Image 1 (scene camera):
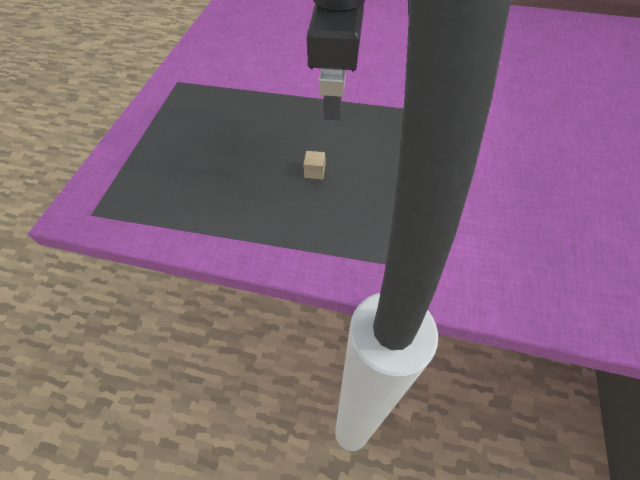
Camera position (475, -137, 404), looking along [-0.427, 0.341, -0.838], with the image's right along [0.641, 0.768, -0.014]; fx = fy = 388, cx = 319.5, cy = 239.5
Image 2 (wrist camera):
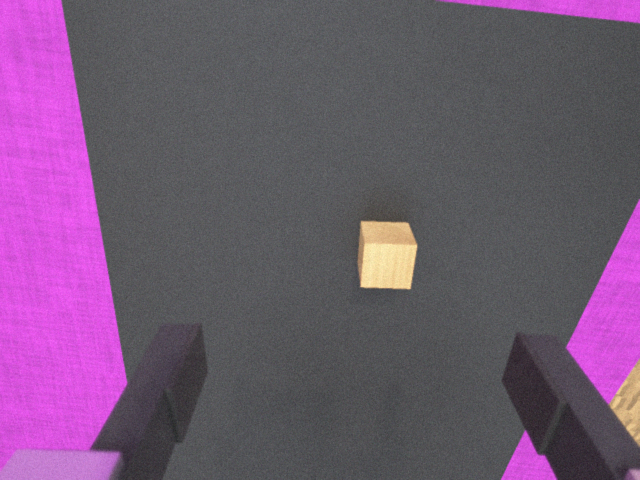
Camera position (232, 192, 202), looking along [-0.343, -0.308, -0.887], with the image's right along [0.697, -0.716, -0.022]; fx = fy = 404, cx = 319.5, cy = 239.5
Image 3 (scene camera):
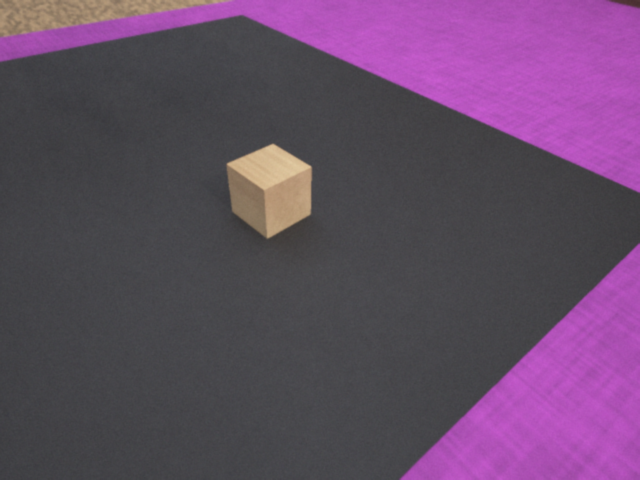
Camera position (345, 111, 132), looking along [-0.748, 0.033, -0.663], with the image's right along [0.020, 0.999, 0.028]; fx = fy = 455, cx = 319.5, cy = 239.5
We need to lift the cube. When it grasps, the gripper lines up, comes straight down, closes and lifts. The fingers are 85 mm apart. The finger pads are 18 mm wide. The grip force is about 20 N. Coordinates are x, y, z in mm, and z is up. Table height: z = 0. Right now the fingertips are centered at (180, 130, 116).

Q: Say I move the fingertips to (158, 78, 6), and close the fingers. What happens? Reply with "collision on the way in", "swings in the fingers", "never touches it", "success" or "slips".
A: never touches it

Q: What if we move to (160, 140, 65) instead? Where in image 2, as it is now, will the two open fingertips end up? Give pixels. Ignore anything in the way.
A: (189, 273) and (400, 279)

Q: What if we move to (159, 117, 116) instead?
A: (196, 407) and (471, 416)
